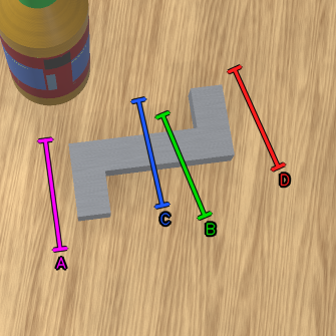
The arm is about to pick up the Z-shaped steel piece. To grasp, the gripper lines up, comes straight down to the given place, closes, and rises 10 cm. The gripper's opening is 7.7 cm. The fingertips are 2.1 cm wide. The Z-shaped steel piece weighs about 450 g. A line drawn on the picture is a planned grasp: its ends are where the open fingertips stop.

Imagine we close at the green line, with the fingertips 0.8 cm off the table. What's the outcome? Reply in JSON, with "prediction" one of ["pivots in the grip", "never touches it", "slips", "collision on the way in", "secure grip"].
{"prediction": "secure grip"}
